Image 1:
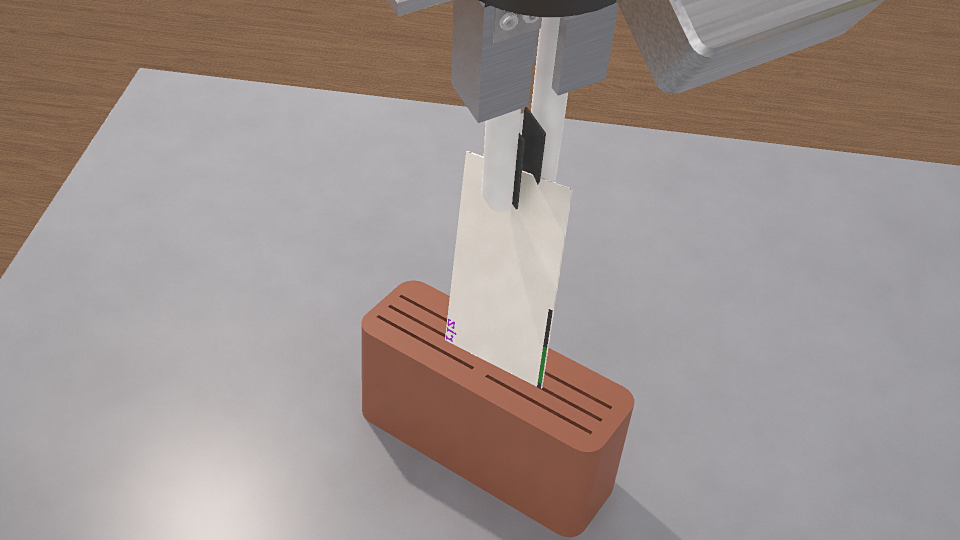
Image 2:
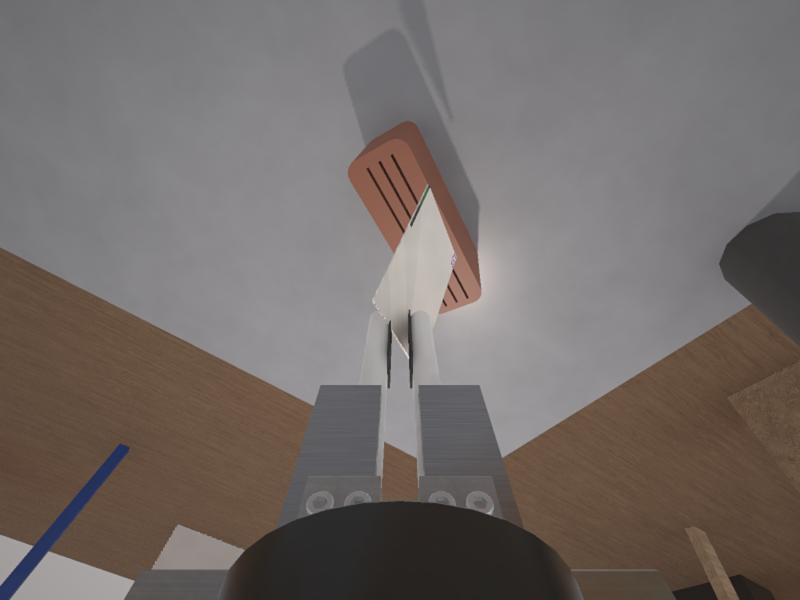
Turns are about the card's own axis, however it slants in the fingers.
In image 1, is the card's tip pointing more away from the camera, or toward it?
away

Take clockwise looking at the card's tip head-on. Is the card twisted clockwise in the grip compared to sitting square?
yes

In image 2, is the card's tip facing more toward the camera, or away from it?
away
